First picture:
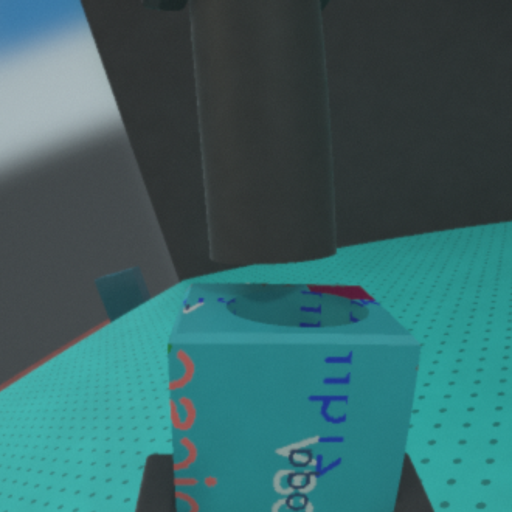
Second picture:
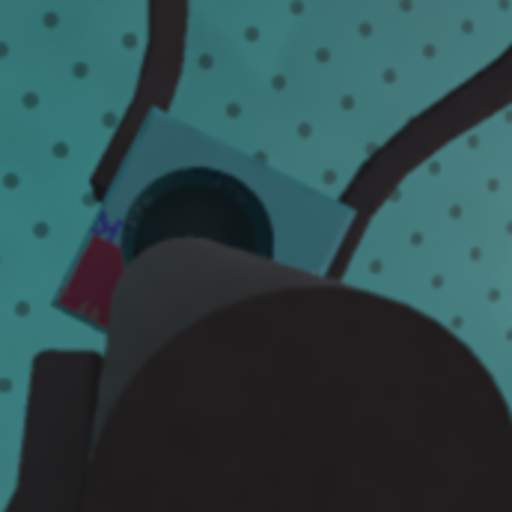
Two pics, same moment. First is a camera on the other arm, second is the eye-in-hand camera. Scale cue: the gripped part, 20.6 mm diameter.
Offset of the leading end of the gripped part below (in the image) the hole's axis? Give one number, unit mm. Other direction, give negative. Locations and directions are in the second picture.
9
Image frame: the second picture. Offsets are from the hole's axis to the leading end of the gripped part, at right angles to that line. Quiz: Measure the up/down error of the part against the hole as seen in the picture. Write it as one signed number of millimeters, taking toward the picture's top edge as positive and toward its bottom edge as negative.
-9 mm
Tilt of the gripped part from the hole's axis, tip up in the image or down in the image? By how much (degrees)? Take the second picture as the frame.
3° up
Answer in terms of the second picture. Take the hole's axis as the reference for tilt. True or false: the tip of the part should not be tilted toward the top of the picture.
True
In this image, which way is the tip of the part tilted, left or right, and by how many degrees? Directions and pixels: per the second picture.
Left, 4 degrees
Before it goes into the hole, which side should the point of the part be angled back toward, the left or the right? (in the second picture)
It should be angled back toward the right.
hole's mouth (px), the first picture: (297, 306)
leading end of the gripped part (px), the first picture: (273, 253)
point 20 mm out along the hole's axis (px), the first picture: (301, 172)
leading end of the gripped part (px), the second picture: (187, 314)
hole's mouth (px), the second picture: (197, 243)
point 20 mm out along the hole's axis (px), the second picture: (199, 241)
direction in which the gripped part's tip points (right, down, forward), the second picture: [0.00, -0.02, 1.00]
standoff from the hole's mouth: 7 mm
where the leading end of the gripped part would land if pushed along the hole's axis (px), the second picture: (187, 311)
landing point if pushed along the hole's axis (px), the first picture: (272, 292)
